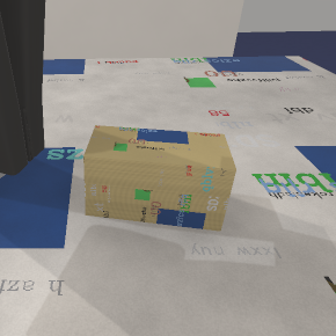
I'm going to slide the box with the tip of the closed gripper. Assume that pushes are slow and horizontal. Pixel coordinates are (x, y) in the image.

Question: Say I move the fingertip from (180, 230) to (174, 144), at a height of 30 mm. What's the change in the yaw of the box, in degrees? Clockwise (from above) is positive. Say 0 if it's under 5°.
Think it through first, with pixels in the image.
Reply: In the image, it goes mostly up.
The center of mass is at (154, 175). Projected to the push's height, it's at (156, 154).
The push's line passes right of the center of mass.
Pushing up, right of the center of mass, turns it counterclockwise.
Answer: -41
